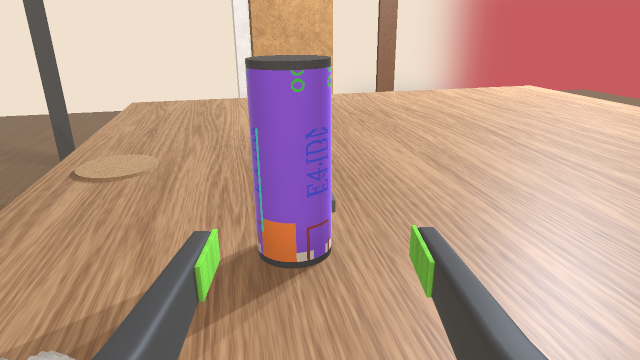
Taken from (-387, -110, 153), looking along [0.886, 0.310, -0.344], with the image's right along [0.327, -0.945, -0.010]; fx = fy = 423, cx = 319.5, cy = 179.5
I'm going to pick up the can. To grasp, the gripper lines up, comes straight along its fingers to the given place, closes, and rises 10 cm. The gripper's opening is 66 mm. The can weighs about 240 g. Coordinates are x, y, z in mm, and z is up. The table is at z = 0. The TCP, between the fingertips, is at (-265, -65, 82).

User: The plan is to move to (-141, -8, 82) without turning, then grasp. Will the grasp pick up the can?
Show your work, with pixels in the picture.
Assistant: Open fingertips: (244, 141) and (346, 140)
Their height above the table: 82 mm
Way in: clear.
The fingers overlap it by 20 mm from their tips.
Width at the pads: 50 mm
Once gripped, the pads press on it about 15° from head-on.
Weight: about 240 g
Center of mass: (291, 161)
The pads can hold that.
Answer: Yes

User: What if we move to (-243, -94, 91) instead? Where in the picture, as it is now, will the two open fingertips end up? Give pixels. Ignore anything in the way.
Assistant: (318, 205) and (499, 202)

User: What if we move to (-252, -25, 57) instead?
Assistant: (158, 267) and (315, 264)

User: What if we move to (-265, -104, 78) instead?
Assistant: (323, 274) and (528, 270)

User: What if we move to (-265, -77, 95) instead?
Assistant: (247, 214) and (449, 210)

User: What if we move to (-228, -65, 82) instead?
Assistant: (265, 203) and (421, 201)

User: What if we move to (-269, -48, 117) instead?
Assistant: (155, 146) and (359, 143)

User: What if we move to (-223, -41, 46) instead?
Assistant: (228, 263) and (365, 260)

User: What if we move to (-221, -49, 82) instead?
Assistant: (239, 192) and (385, 190)
